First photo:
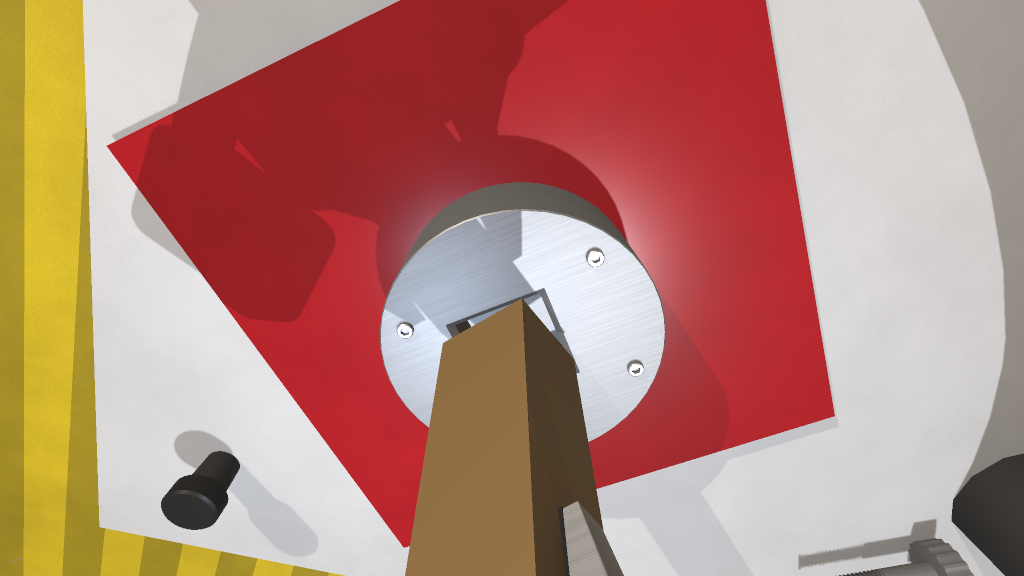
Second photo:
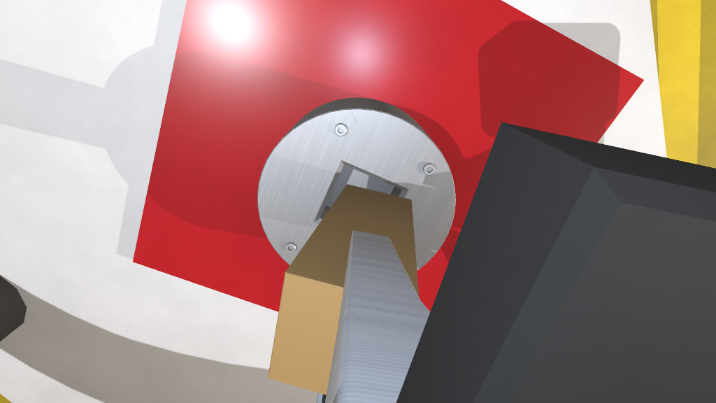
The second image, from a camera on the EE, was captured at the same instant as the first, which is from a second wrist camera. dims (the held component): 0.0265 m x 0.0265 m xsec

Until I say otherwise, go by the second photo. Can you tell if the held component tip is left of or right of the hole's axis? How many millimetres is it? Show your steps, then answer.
Tip at (371, 221), hole at (360, 205)
Gap along the axis ≈ 9.6 mm
Pushed straight in, it lands at (371, 211)
Its miss has a component of 10.8 px right
Scale that way ≈ 2.29 px/mm
Offset = 10.8 / 2.29 = 4.7 mm
=> Right, 4.7 mm
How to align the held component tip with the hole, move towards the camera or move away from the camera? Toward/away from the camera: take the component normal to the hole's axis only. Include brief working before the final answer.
The second photo: tip at (371, 221), hole at (360, 205)
The first photo: tip at (509, 350), hole at (514, 349)
Let g be the gap along the axis, d the offset away from the second photo's camera, and s the offset to the right in the second photo
s ≈ 4.7 mm
In the second photo it looks 6.5 mm out along the axis: 0.41 g + 0.91 d - 0.04 s = 6.5
In the first photo it looks 0.4 mm out along the axis: 0.52 g - 0.62 d - 0.58 s = 0.4
Solving: g = 9.6 mm, d = 3.0 mm
=> Towards
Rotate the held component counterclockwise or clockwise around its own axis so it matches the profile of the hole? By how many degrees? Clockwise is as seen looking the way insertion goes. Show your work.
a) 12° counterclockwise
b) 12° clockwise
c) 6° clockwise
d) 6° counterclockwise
Across its tip, its midline runs from (340, 214) to (403, 229)
Matched to the hole, that would run from (343, 207) to (400, 235)
So it's rolled about 12° counterclockwise
=> b
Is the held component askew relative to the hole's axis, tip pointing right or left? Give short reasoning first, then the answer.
Tip at (371, 221)
10 mm back along its center line: (369, 230)
If it were straight, that would be at (372, 233)
The difference has a component of 3.0 px left
At about 2.6 px/mm, that's 3.0 / 2.6 = 1.2 mm
Its rear end leans asin(1.2 / 10) = 7° that way, so its tip points right
=> Right
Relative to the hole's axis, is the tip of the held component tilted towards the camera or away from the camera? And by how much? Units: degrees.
Away, 8°
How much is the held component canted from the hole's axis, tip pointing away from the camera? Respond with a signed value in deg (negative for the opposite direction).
+8
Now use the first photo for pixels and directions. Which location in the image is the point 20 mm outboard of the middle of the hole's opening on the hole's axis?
(515, 388)
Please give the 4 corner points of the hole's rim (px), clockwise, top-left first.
(454, 328), (540, 296), (571, 369), (491, 397)
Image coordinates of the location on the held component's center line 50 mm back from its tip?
(511, 523)
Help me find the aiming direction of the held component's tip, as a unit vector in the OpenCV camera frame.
[-0.01, -0.56, 0.83]
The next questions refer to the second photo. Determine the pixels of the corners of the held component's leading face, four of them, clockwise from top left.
(347, 183), (411, 199), (395, 258), (334, 242)
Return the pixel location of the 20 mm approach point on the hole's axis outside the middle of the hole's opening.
(360, 227)
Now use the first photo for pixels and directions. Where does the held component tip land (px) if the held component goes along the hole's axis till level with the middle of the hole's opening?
(509, 334)
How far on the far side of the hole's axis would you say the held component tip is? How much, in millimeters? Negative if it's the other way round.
-5.4
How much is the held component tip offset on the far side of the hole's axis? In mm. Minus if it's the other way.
-5.4
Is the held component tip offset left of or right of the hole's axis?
Left
